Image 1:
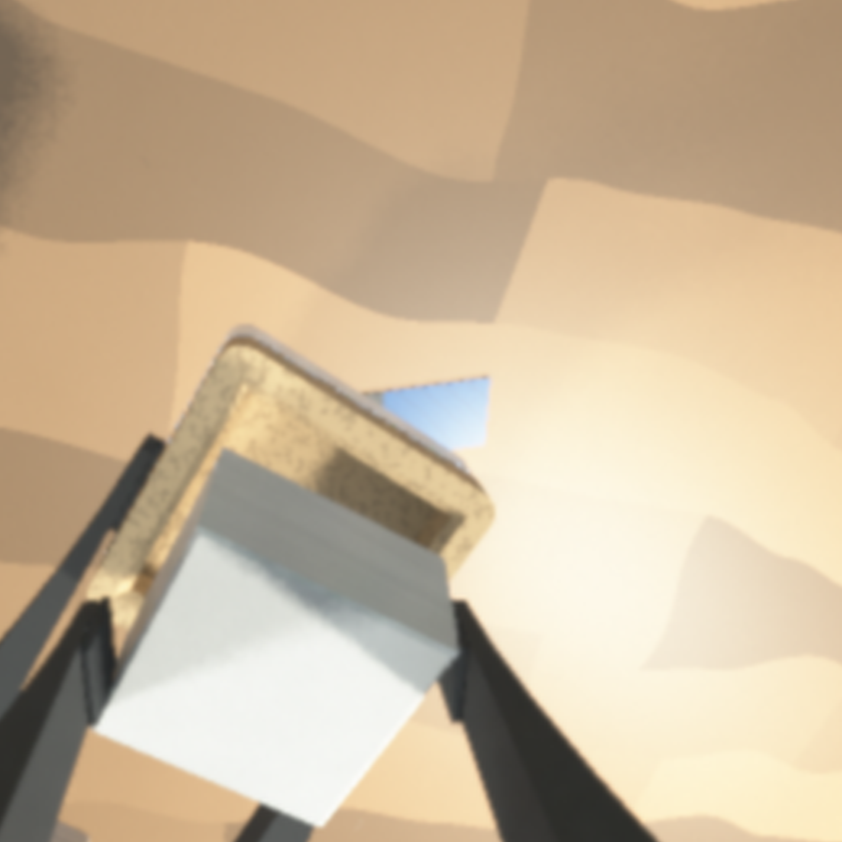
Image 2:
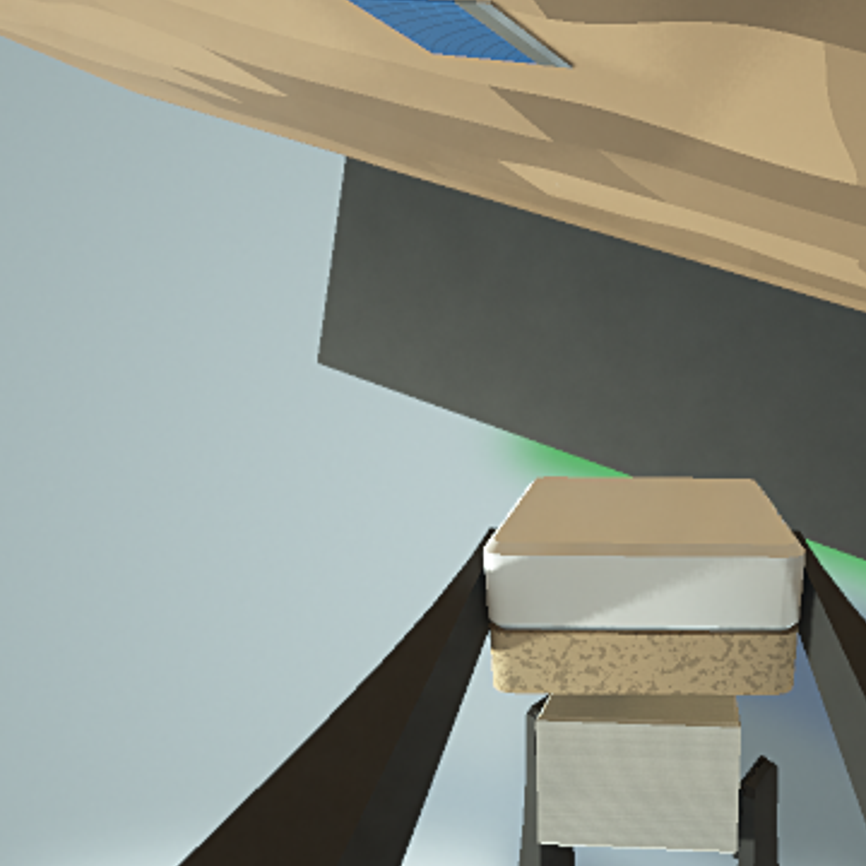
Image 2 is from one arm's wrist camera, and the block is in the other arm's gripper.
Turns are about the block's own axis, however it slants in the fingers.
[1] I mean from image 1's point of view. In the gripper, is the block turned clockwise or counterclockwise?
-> Clockwise

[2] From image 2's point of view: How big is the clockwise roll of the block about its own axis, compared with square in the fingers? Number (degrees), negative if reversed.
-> -27

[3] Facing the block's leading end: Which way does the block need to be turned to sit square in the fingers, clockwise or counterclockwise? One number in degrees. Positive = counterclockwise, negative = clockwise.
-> -27
